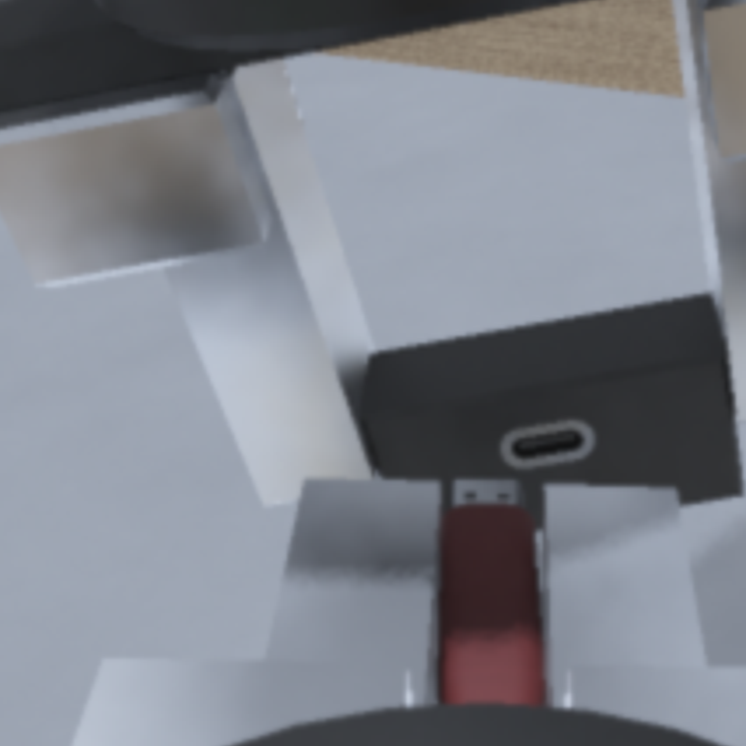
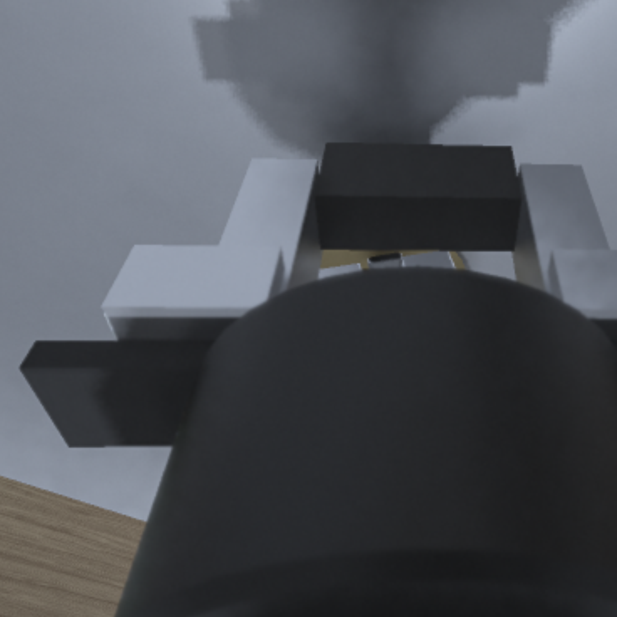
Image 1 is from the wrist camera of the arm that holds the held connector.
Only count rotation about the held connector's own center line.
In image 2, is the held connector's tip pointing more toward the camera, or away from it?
toward
